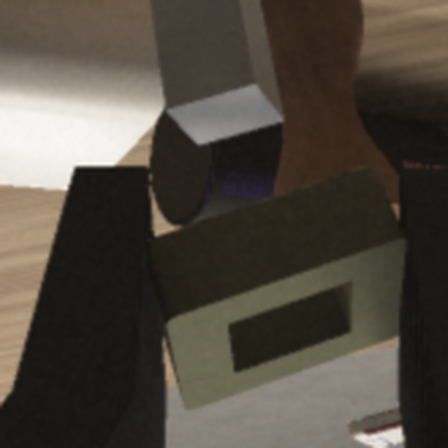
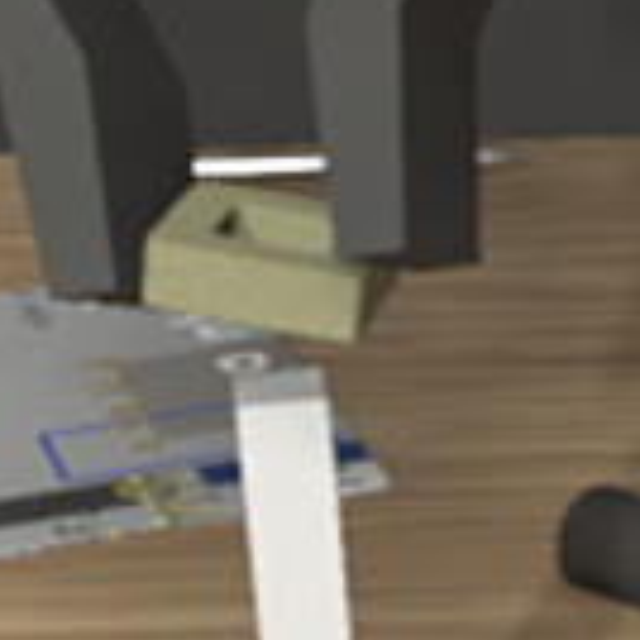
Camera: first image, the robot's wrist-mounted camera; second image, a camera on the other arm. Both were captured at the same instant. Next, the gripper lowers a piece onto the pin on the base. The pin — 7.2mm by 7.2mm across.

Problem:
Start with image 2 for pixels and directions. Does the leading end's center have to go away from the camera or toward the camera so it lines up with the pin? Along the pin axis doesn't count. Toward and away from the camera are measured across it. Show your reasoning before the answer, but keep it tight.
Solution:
Image 2: leading end at (273, 294), pin at (279, 387)
Image 1: leading end at (263, 252), pin at (225, 115)
Let g be the gap along the axis, d the offset away from image 2's camera, and s the offset to the right in image 2
s ≈ 0.3 mm
In image 2 it looks 7.4 mm out along the axis: 0.93 g + 0.36 d = 7.4
In image 1 it looks 9.7 mm out along the axis: 0.91 g - 0.4 d - 0.1 s = 9.7
Solving: g = 9.2 mm, d = -3.3 mm
Answer: away
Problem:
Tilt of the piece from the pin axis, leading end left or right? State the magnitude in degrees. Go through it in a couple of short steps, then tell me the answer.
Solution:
Leading end at (273, 294)
10 mm back along its center line: (284, 173)
If it were straight, that would be at (260, 173)
The difference has a component of 23.9 px right
At about 12.81 px/mm, that's 23.9 / 12.81 = 1.9 mm
Its rear end leans asin(1.9 / 10) = 11° that way, so its leading end points left
Answer: left, 11°
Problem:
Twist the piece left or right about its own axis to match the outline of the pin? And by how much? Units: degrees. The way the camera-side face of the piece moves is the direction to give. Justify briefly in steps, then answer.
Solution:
Across its leading end, its midline runs from (168, 275) to (378, 314)
Matched to the pin, that would run from (164, 285) to (380, 303)
So it's rolled about 17° left
Answer: right, 17°
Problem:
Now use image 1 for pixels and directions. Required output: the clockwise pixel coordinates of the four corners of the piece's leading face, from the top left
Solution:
(140, 239), (374, 159), (371, 263), (162, 336)
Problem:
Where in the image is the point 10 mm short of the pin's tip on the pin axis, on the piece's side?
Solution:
(249, 250)
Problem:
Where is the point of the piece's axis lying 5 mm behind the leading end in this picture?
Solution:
(288, 320)
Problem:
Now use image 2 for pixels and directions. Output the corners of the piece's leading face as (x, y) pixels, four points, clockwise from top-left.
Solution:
(195, 244), (399, 282), (355, 347), (139, 307)
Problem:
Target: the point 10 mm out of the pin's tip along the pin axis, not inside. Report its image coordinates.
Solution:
(267, 271)
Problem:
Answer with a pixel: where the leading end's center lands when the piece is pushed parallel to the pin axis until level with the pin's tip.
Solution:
(283, 402)
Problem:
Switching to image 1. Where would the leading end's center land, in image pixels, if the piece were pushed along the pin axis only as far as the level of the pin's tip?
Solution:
(241, 130)
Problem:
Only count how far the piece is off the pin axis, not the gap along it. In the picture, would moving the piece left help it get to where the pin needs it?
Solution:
Yes
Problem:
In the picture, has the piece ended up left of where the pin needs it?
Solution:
No
